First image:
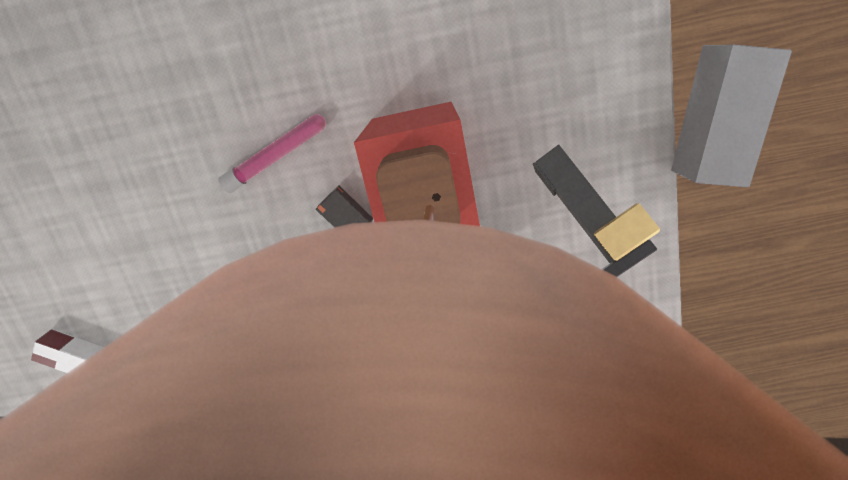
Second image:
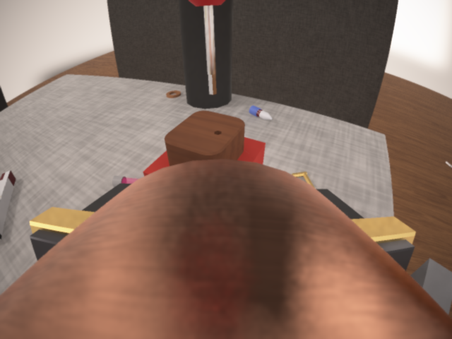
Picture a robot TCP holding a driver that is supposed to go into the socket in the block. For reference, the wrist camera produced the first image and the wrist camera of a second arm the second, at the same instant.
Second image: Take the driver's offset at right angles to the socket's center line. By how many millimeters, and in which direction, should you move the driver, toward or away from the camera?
2.7 mm toward the camera

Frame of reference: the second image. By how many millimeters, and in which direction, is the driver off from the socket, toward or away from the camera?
2.7 mm away from the camera

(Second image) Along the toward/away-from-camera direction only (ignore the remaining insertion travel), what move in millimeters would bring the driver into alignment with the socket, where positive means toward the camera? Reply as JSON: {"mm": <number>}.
{"mm": 2.7}

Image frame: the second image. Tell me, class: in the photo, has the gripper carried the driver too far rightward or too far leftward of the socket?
It has carried it too far leftward.
